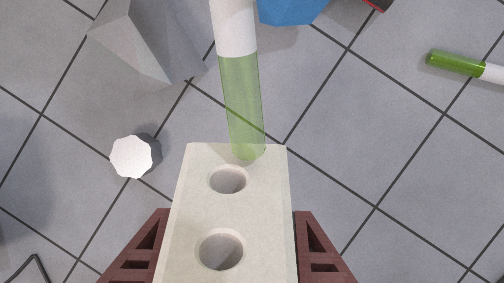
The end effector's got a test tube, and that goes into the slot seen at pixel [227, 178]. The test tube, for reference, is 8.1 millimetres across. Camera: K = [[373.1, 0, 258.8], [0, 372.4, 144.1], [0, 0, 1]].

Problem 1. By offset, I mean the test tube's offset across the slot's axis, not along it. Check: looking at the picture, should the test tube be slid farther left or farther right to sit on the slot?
Farther left
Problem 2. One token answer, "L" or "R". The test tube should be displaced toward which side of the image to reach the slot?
L
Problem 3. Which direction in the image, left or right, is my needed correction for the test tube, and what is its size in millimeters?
Left, 5.1 mm
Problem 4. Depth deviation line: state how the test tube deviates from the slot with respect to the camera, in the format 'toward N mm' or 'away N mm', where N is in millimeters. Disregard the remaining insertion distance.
away 4.9 mm
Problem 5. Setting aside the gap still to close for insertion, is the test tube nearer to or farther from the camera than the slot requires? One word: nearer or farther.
farther
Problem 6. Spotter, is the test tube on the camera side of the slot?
No
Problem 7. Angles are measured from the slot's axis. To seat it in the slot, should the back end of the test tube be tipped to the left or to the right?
right
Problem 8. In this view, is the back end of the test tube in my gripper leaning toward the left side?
Yes
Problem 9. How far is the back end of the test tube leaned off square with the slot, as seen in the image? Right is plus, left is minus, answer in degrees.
-6°
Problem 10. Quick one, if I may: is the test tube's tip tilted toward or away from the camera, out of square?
Toward
